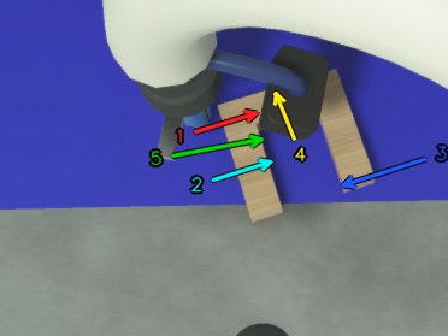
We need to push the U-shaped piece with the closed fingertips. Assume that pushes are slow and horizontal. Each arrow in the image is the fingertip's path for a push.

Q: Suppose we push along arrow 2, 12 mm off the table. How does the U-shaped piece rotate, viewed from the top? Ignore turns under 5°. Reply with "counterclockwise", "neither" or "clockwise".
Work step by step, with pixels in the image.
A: The push goes from [213, 179] to [270, 162].
In the image, it goes mostly right.
The center of mass is at [292, 135].
The push's line passes below the center of mass.
Pushing right, below the center of mass, turns it counterclockwise.
Answer: counterclockwise
